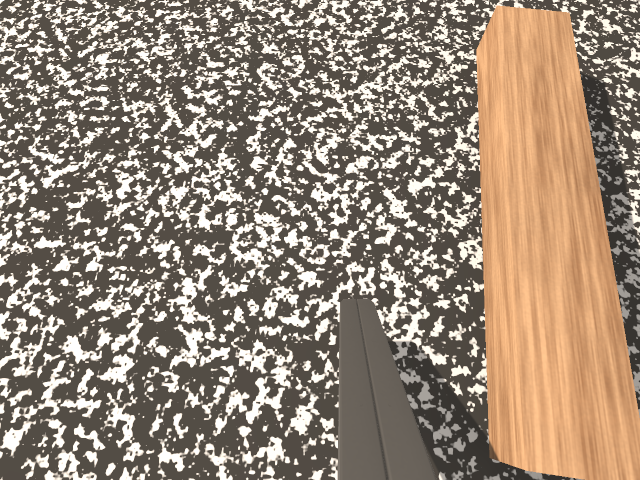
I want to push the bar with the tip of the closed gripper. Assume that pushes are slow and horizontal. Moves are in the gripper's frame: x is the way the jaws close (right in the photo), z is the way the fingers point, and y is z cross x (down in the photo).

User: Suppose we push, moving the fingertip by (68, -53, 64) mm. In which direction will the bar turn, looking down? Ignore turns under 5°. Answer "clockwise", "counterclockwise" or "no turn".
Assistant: clockwise

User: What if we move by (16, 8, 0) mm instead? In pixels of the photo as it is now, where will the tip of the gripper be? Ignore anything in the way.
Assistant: (412, 329)
